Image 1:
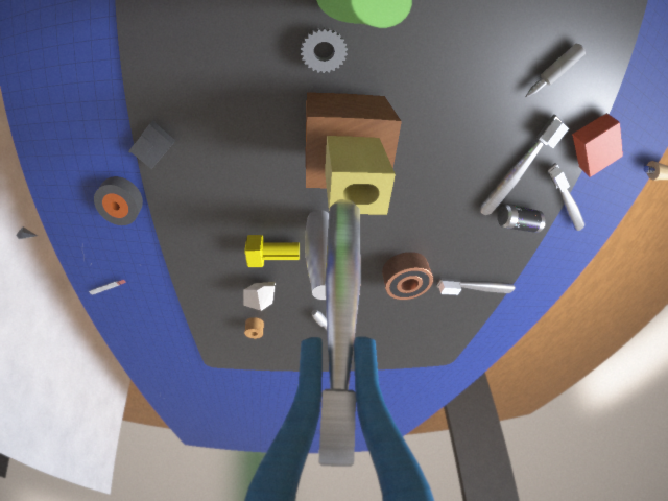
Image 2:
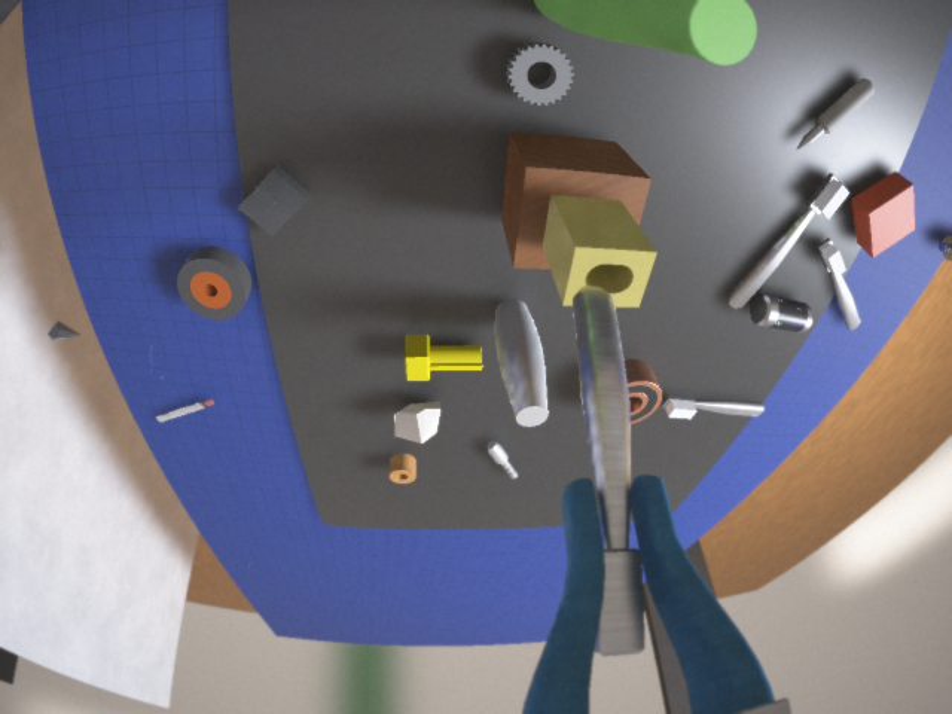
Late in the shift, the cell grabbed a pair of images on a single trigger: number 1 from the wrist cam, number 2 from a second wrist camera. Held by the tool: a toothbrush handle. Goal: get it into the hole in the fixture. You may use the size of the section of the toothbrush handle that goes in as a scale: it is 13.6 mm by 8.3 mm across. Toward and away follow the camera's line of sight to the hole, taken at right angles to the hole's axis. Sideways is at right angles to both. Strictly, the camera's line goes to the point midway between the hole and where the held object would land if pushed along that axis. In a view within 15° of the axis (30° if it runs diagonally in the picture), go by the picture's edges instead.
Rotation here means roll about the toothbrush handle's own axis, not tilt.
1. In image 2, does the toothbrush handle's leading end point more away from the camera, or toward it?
away
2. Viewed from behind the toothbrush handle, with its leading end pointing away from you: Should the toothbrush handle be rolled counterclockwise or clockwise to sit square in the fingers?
counterclockwise
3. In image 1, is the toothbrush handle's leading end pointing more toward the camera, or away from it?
away
